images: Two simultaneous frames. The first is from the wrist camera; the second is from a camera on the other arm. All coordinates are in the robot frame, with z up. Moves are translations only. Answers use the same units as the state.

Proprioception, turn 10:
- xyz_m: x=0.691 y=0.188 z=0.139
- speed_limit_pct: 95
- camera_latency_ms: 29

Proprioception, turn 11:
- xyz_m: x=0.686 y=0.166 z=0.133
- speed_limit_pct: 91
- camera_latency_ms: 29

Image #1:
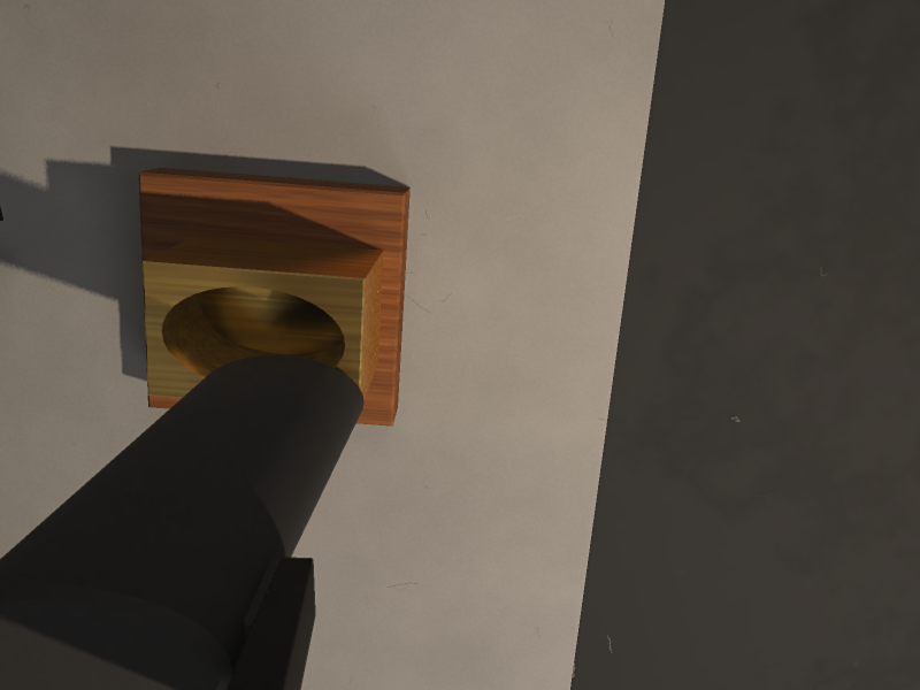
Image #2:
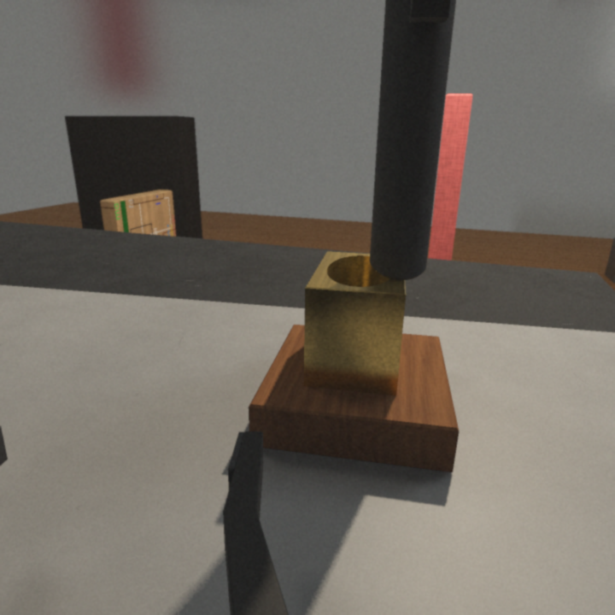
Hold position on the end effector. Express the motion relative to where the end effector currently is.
x=0.000 y=0.000 z=0.000
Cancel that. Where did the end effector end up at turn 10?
x=0.691 y=0.188 z=0.139
